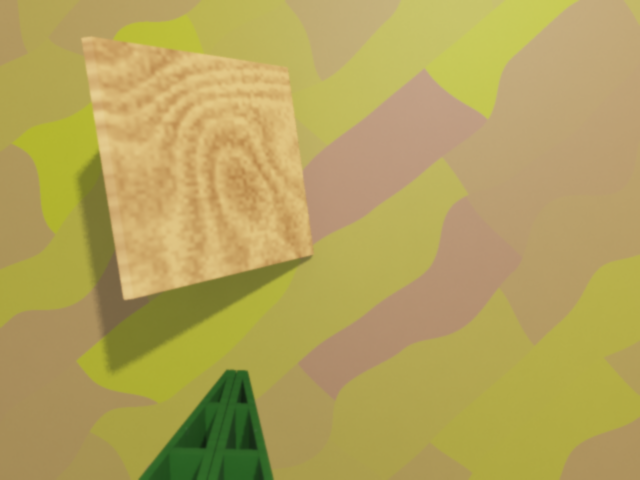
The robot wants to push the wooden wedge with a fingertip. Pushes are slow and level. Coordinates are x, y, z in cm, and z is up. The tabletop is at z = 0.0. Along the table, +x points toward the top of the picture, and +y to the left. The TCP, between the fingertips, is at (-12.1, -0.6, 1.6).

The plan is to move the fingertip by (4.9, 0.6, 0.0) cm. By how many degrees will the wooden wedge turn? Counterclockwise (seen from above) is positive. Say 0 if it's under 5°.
0

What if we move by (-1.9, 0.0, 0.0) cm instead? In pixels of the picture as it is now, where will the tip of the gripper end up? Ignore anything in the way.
(236, 464)

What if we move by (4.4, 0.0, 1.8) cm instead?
(224, 232)
